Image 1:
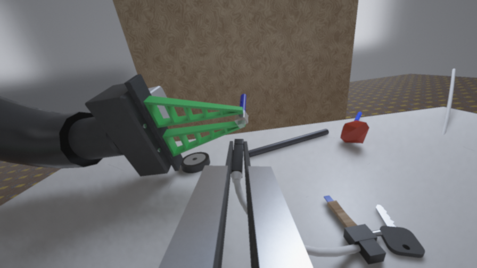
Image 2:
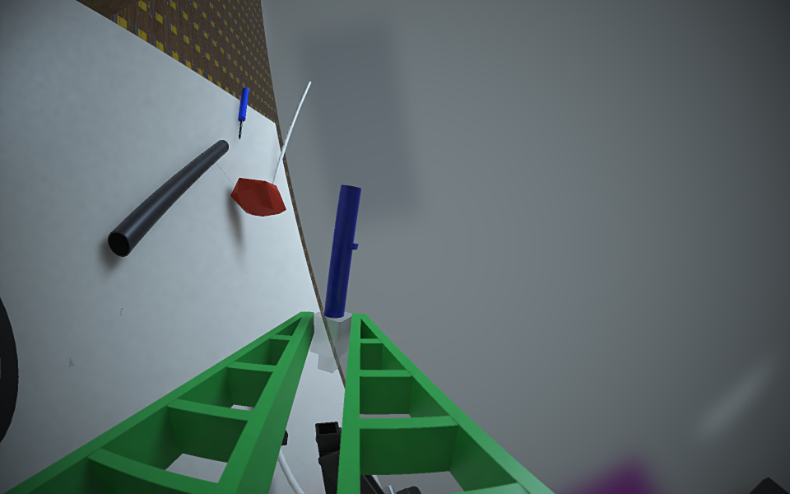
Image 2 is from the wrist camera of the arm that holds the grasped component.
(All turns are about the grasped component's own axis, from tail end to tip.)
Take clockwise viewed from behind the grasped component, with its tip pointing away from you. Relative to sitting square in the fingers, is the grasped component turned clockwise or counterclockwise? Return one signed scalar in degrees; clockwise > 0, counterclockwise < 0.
21

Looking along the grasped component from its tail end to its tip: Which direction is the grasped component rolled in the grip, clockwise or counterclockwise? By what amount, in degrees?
21 degrees clockwise

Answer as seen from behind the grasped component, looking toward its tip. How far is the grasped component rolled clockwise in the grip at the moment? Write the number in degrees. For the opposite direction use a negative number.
21

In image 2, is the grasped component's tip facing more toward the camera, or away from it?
Away
